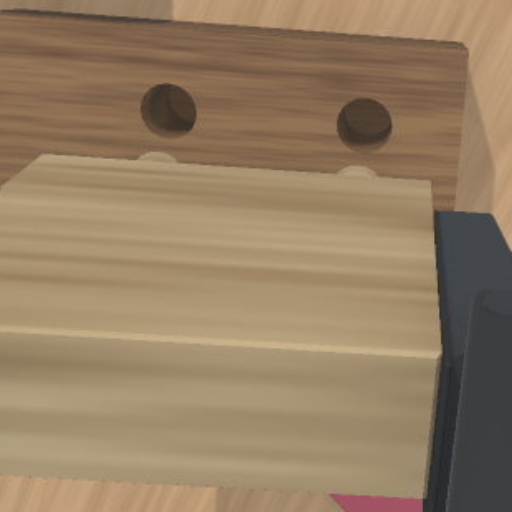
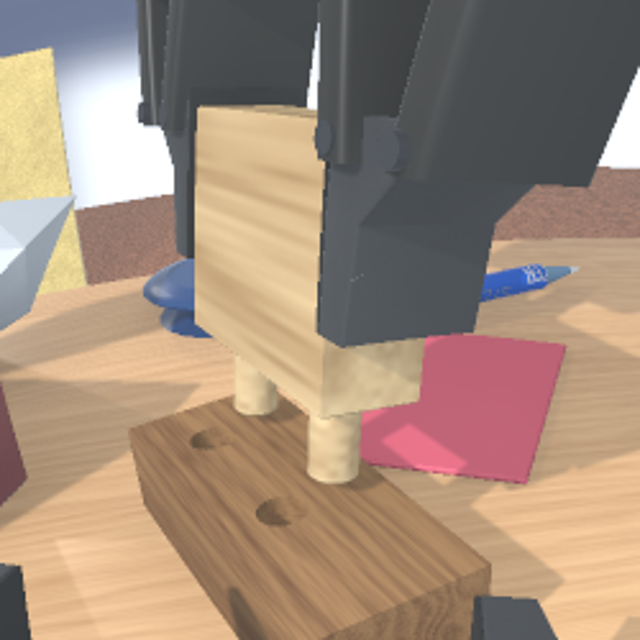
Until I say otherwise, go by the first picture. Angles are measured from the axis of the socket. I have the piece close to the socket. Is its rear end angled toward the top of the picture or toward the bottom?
Bottom
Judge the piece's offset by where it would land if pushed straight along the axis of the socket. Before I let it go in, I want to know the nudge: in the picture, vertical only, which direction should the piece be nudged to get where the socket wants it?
Up
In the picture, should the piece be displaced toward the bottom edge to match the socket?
No
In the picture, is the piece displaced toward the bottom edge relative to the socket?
Yes
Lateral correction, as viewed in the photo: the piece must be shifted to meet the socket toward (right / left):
Right
